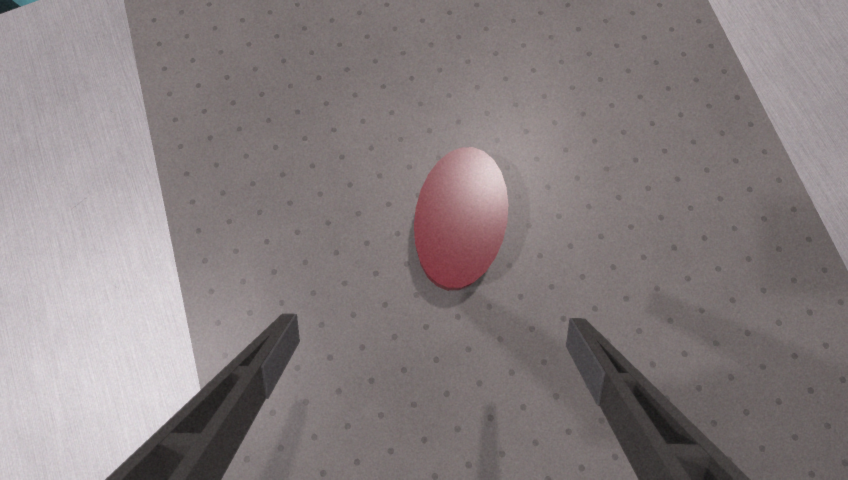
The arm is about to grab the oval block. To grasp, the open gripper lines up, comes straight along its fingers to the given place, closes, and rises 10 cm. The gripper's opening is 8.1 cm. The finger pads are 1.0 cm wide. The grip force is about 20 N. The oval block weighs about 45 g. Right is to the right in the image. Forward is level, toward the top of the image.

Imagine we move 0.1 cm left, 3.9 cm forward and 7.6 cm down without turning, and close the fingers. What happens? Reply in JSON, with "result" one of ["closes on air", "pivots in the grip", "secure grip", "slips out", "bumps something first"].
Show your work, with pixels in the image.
Open fingertips: (349, 245) and (511, 247)
Their height above the table: 1.0 cm
Way in: clear.
The fingers overlap it by 1.6 cm from their tips.
Width at the pads: 4.1 cm
Once gripped, the pads press on it about 15° from head-on.
Weight: about 45 g
Center of mass: (459, 220)
The pads can hold that.
Answer: {"result": "secure grip"}
